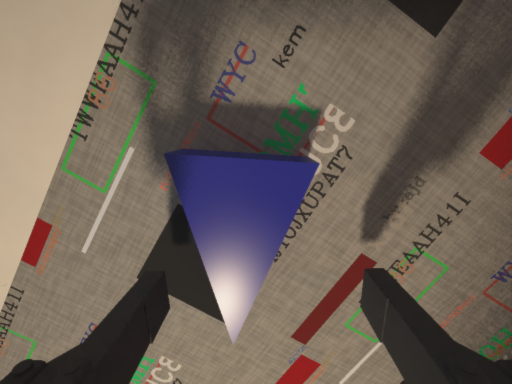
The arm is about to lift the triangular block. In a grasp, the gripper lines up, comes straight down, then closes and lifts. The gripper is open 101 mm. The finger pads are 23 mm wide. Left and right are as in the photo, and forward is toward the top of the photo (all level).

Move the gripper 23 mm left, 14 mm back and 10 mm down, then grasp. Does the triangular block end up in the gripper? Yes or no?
Yes

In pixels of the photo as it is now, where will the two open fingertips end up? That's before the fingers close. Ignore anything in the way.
(137, 298) and (310, 296)
